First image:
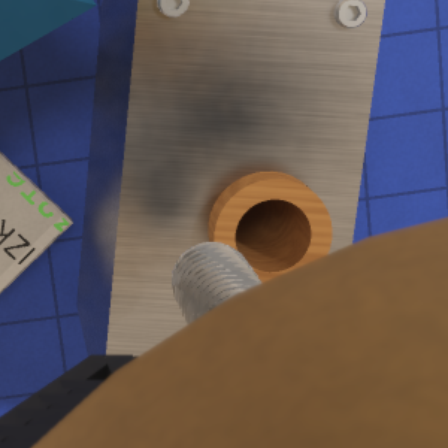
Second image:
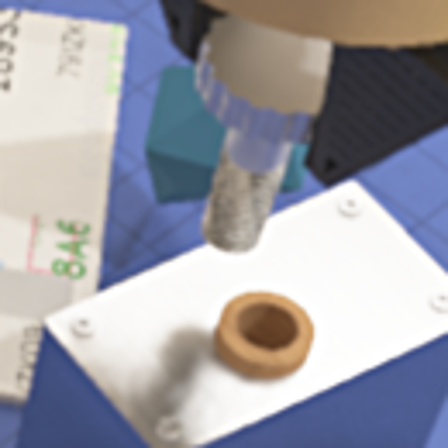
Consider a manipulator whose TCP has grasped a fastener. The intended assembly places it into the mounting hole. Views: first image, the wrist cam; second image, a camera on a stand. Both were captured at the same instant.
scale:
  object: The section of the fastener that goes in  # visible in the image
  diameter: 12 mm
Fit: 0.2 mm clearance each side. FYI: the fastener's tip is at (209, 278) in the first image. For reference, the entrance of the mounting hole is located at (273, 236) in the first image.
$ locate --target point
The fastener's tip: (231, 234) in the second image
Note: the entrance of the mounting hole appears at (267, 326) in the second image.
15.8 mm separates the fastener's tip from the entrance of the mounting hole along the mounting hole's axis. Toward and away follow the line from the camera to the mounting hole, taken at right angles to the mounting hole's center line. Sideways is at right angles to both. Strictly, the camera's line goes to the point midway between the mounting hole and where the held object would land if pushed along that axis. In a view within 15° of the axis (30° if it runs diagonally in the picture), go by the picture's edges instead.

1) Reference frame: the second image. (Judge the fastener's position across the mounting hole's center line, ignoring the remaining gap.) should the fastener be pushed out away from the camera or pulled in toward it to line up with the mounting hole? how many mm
pulled in toward the camera, 7 mm
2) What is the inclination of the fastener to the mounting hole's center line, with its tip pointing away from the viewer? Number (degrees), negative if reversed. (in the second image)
0.0
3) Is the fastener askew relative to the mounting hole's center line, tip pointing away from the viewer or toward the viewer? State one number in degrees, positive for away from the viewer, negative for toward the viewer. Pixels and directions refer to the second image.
0.0
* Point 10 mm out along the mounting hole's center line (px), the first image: (290, 256)
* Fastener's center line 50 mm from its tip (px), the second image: (282, 62)
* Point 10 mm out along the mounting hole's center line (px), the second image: (277, 295)
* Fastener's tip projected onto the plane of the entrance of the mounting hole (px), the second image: (216, 284)
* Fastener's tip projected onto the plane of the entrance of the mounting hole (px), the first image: (189, 244)
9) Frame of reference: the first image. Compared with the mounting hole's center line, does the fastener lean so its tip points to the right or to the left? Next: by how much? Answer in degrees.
0.0°
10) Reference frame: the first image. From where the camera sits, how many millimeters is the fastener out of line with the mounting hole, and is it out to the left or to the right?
13 mm, to the left
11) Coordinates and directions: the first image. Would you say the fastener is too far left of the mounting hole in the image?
Yes
